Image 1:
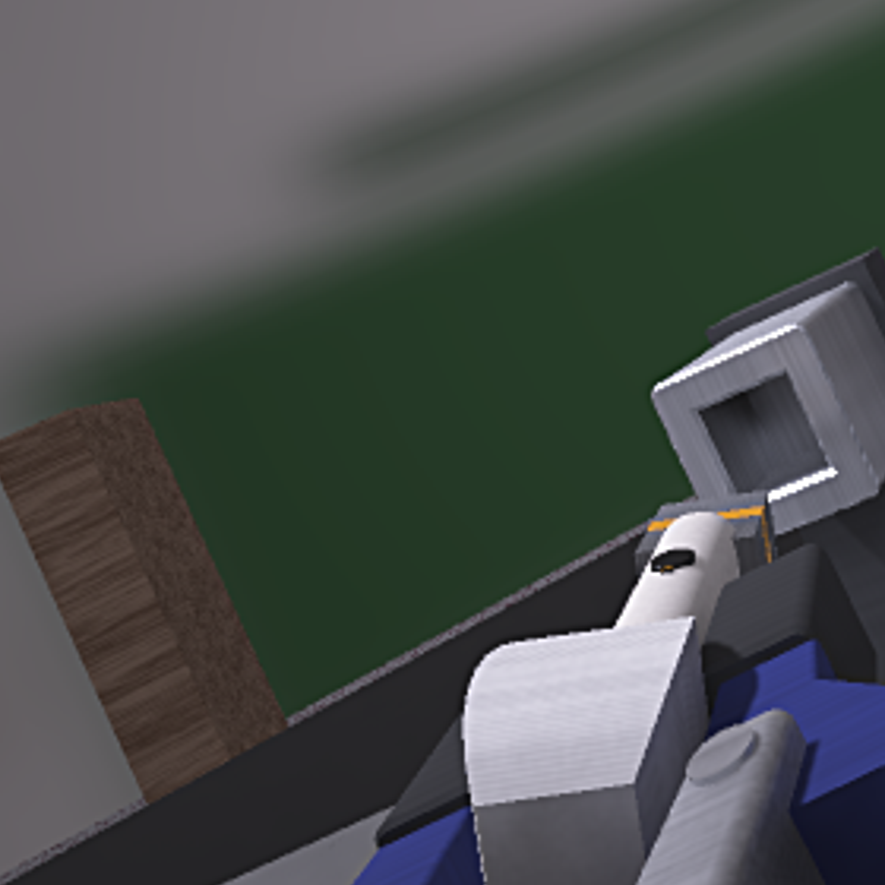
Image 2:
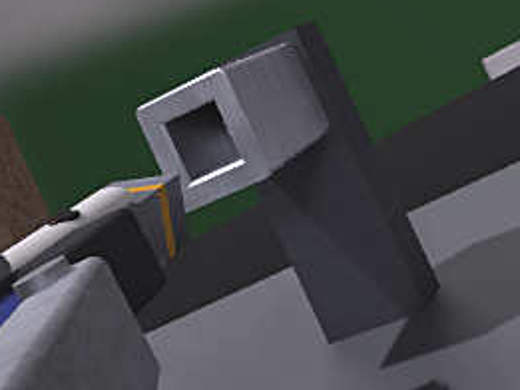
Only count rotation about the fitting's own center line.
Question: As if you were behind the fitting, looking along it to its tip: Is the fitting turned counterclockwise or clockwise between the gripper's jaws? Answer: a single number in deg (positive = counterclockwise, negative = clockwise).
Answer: -18
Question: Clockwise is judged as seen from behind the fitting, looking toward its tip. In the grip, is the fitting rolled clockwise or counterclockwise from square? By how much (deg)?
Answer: clockwise, 18 deg
